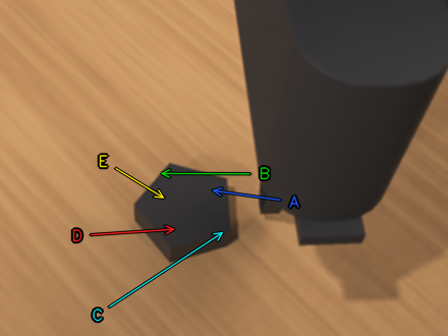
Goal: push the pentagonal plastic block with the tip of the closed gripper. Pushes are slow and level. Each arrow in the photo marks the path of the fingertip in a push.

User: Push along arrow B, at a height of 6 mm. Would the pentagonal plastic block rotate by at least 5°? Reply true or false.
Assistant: true
